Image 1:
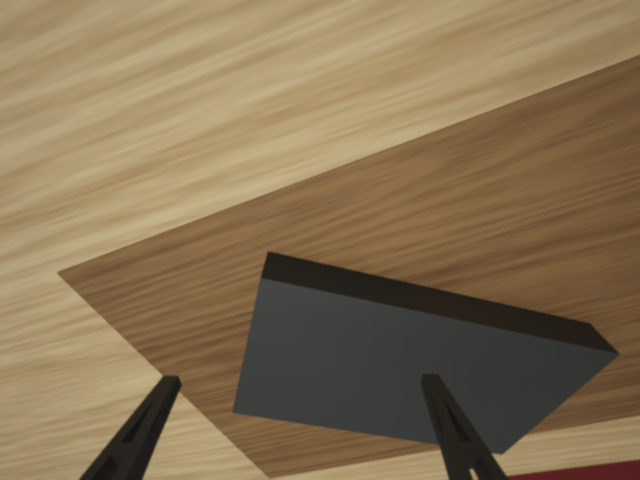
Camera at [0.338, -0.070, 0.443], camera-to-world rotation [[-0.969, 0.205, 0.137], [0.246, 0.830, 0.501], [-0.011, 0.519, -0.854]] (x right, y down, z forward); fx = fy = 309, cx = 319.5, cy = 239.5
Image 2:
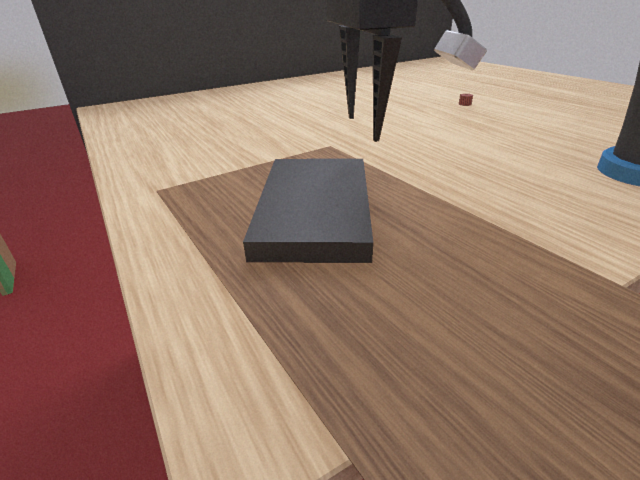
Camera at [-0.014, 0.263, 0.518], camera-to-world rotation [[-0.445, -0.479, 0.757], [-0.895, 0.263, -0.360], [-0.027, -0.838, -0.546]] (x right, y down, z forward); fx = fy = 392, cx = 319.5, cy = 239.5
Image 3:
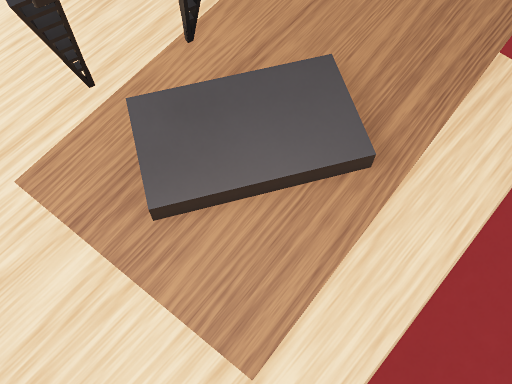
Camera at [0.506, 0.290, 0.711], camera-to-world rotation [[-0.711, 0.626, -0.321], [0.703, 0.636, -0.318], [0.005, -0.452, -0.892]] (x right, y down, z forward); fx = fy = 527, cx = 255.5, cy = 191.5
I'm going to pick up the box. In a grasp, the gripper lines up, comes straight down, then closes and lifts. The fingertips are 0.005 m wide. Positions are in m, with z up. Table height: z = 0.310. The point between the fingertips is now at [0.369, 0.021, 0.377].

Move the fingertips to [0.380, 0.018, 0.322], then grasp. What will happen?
It slips out as the fingers close.

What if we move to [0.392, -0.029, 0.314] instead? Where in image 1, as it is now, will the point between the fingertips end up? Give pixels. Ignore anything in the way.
[227, 192]

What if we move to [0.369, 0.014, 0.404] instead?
[284, 458]
